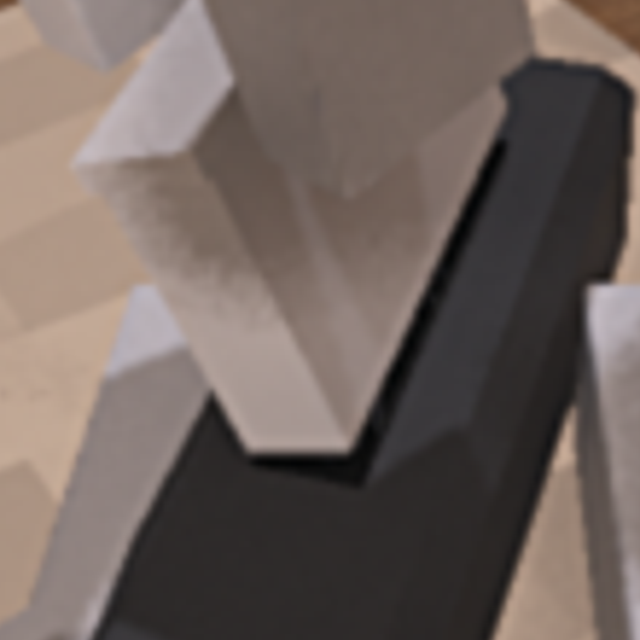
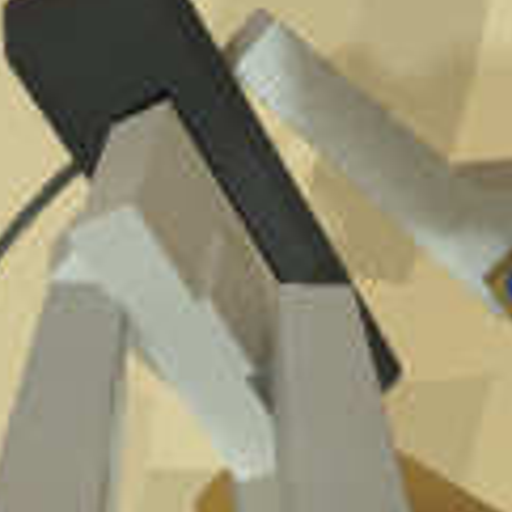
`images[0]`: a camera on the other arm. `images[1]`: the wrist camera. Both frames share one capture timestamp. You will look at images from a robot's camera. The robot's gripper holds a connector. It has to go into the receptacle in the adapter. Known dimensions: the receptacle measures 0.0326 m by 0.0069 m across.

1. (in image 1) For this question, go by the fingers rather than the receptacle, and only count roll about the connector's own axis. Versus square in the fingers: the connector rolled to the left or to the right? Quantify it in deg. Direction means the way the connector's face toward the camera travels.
Right, 30°
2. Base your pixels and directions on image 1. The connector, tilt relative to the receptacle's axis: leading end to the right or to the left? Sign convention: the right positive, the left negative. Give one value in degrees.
17
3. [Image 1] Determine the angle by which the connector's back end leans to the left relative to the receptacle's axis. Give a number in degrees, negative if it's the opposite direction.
17
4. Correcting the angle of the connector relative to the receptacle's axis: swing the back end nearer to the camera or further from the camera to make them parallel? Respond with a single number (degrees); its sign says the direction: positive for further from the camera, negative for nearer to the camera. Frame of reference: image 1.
-7
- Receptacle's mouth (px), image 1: (391, 289)
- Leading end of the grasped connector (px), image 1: (390, 268)
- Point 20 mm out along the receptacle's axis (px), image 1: (372, 24)
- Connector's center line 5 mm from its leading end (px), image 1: (362, 206)
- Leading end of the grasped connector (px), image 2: (215, 232)
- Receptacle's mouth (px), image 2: (212, 225)
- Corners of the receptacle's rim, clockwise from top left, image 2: (108, 122), (164, 87), (306, 317), (254, 347)
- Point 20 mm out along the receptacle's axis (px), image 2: (245, 309)
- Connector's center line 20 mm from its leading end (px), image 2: (191, 344)
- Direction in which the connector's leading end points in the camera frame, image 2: [0.12, -0.63, 0.77]
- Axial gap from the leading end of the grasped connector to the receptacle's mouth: 1.8 mm
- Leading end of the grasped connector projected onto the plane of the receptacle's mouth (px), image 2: (213, 226)
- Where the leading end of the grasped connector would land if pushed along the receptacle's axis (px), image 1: (391, 290)
